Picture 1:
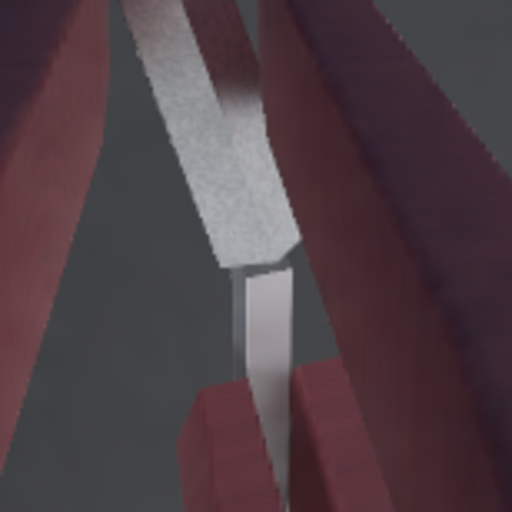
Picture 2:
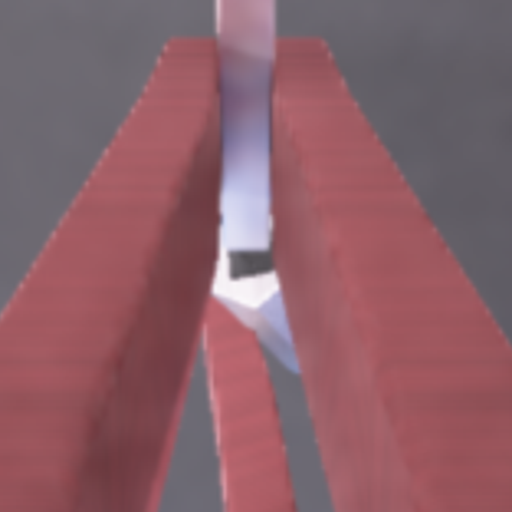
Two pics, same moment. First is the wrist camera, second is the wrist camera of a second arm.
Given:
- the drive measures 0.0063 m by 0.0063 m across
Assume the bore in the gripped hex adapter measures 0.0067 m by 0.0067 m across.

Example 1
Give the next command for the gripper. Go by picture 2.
Tilt the gripped hex adapter's tail end 17 degrees to the left and 8 degrees nearer to the camera, pivoting on its leading end. Roll it 4 degrees anticlockwise, as seen from its tail end. Shift the gripped hex adapter 0.05 cm to the left and 0.13 cm further from the camera. Then slide it straight on.
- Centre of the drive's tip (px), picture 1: [261, 258]
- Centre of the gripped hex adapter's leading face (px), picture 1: [261, 232]
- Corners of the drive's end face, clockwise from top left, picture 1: [230, 248], [275, 239], [293, 268], [247, 278]
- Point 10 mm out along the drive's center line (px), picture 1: [262, 190]
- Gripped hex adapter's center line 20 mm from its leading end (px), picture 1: [211, 95]
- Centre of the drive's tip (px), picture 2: [246, 228]
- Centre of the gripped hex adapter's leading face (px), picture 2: [249, 254]
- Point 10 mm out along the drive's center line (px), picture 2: [246, 262]
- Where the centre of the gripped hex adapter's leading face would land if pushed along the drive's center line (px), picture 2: [249, 237]
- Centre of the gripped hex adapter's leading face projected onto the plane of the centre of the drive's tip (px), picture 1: [261, 265]
